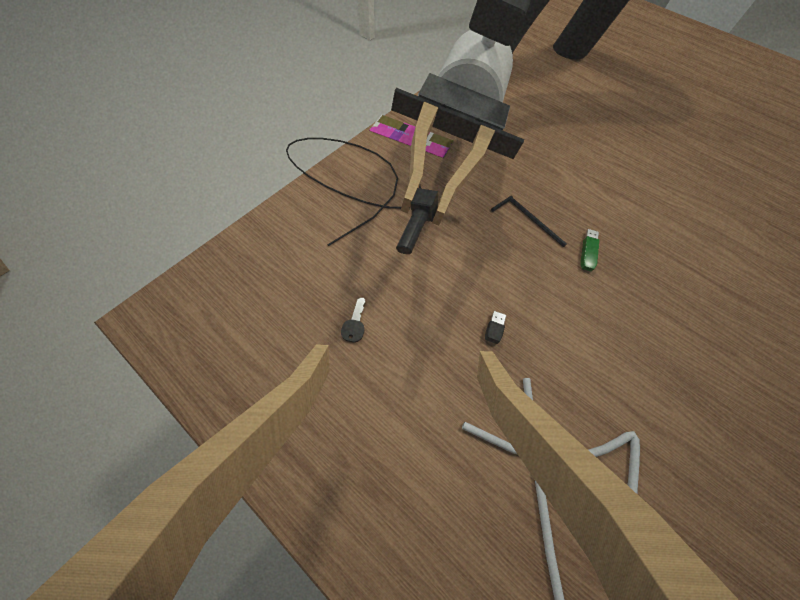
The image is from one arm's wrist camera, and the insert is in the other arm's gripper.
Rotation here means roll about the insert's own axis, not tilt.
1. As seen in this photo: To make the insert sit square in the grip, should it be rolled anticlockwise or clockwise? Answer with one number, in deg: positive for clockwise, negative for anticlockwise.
18
